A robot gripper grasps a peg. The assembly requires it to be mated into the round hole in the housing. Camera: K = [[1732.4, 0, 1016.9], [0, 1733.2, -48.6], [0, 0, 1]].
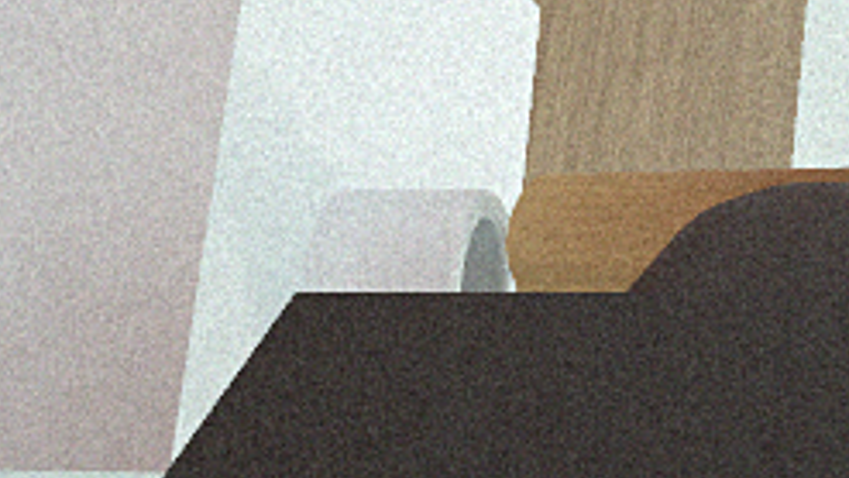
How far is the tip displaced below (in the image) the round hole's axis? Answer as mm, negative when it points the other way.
-3.8

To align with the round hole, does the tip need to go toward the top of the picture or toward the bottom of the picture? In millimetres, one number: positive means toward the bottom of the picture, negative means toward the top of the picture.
3.8

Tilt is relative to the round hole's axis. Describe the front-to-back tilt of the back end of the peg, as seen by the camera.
Leaning toward the camera

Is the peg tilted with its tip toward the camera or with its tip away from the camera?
It's tilted 19° with its tip away from the camera.

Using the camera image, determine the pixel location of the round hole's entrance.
(486, 290)

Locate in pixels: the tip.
(541, 239)

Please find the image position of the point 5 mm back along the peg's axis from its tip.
(597, 239)

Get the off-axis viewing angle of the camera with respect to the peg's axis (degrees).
54 degrees

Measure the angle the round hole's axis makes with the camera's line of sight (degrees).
72 degrees

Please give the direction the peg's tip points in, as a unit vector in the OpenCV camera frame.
[-0.94, 0.06, 0.34]

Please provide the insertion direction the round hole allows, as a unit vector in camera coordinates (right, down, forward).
[-1.00, -0.01, 0.02]

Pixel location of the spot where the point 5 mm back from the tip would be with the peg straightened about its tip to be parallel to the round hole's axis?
(606, 240)

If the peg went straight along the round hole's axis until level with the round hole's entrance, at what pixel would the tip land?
(491, 238)

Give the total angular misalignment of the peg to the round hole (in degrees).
19 degrees
